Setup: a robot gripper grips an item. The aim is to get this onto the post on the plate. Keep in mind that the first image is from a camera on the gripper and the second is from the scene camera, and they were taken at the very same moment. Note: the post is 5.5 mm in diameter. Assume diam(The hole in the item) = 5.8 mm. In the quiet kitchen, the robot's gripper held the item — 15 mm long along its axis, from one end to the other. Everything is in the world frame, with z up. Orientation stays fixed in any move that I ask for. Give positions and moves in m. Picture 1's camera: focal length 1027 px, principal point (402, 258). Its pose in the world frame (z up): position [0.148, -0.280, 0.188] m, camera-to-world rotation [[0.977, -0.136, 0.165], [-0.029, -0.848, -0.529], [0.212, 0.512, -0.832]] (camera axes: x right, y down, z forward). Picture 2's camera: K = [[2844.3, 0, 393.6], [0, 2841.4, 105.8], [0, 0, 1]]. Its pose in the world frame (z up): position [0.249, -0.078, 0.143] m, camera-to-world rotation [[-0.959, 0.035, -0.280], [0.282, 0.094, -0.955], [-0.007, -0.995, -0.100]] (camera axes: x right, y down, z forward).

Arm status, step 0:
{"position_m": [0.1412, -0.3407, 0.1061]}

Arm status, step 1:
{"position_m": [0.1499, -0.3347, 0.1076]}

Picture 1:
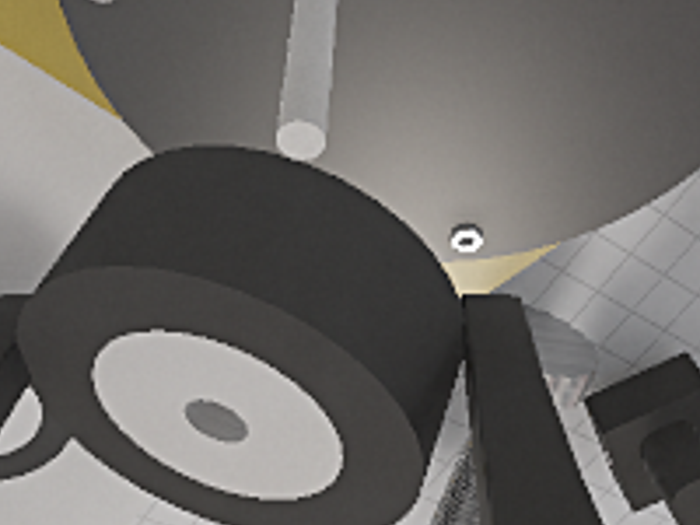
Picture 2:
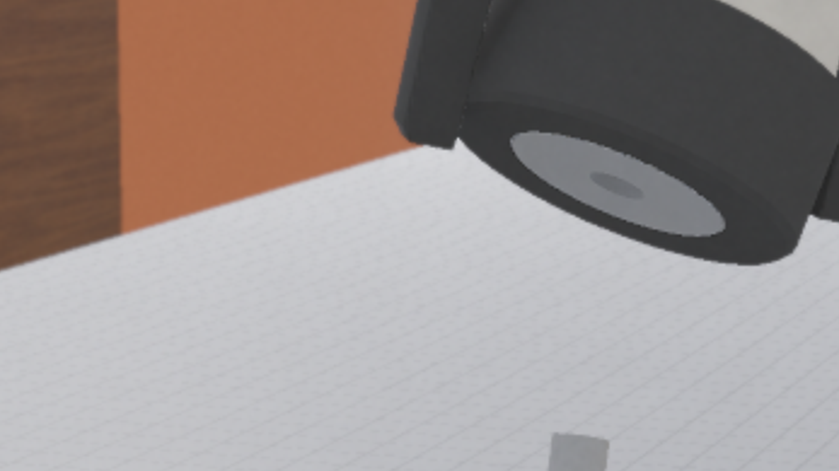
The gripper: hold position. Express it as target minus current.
[0.0000, 0.0000, 0.0000]
